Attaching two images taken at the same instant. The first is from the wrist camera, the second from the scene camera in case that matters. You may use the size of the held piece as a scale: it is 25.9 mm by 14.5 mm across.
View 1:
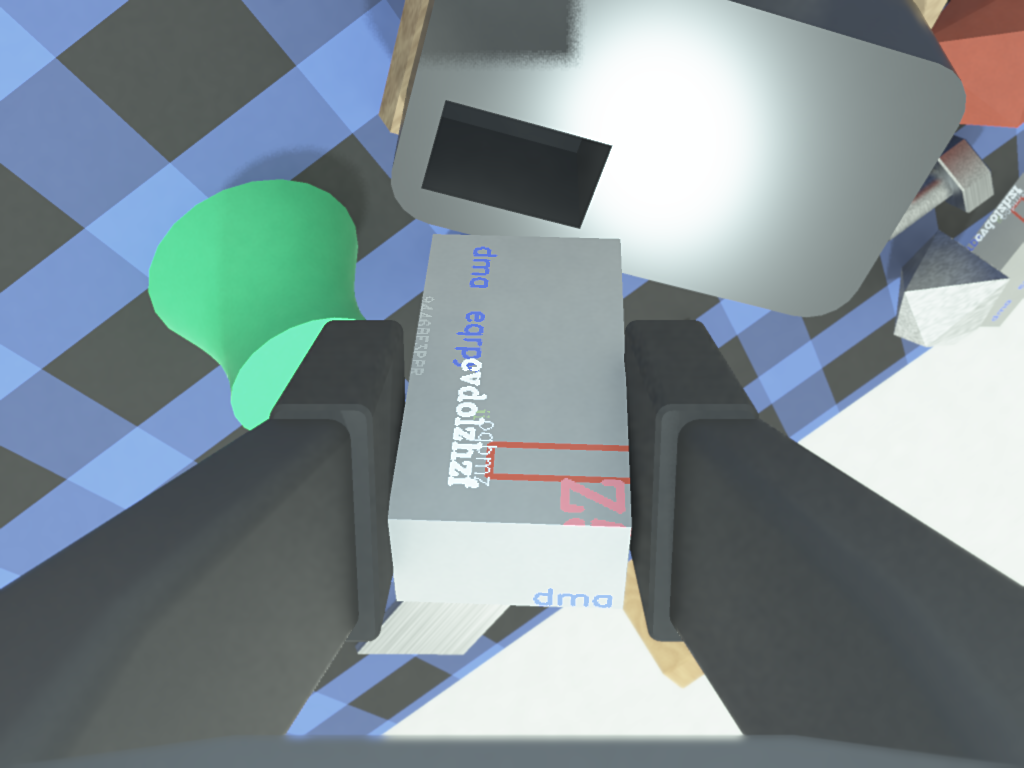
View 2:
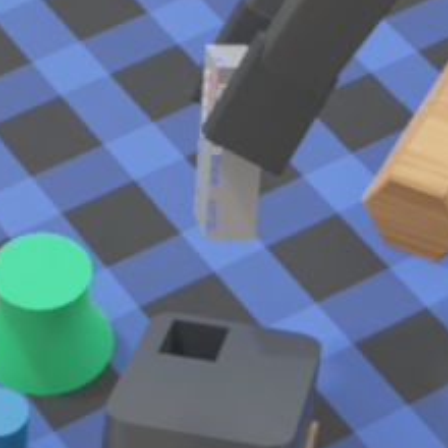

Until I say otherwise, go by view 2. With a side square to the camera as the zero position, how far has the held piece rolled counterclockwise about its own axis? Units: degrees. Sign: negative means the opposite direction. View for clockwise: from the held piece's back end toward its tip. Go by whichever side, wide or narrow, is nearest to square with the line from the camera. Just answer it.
9

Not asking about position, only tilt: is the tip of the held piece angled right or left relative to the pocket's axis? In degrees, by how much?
right, 2 degrees

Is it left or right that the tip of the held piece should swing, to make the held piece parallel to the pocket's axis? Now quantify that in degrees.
left, 2 degrees

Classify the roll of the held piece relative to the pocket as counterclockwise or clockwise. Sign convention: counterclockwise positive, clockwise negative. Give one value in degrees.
16

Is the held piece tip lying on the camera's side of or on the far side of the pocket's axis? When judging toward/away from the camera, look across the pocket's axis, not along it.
camera's side

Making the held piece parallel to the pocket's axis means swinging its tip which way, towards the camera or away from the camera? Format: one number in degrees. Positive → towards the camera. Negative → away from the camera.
-1

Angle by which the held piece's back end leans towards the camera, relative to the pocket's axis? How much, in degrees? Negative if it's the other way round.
-1

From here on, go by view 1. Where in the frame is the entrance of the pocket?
(515, 167)

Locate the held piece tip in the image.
(526, 277)

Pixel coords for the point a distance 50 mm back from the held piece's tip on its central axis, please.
(509, 557)

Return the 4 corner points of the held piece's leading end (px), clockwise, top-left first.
(432, 233), (620, 238), (614, 319), (437, 314)

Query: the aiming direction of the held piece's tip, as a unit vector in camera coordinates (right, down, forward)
[0.04, -0.69, 0.73]

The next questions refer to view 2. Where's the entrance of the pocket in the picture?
(194, 340)

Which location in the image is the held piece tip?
(223, 225)

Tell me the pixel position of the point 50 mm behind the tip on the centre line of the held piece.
(236, 60)

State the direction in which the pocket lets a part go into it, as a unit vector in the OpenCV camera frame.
[-0.08, 0.94, 0.34]

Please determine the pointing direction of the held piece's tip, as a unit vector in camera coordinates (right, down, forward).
[-0.04, 0.95, 0.32]

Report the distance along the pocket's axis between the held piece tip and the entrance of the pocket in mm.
37.6 mm

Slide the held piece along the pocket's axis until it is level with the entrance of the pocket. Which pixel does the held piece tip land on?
(210, 343)

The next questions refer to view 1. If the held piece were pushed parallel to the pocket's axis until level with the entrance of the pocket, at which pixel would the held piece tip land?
(528, 143)

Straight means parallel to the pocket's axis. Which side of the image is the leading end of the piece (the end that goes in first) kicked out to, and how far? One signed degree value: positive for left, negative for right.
-2°

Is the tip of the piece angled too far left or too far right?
Too far right

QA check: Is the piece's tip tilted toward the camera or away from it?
The tip is tilted 2° toward the camera.

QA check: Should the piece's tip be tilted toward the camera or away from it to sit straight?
The tip should be tilted 2° away from the camera.
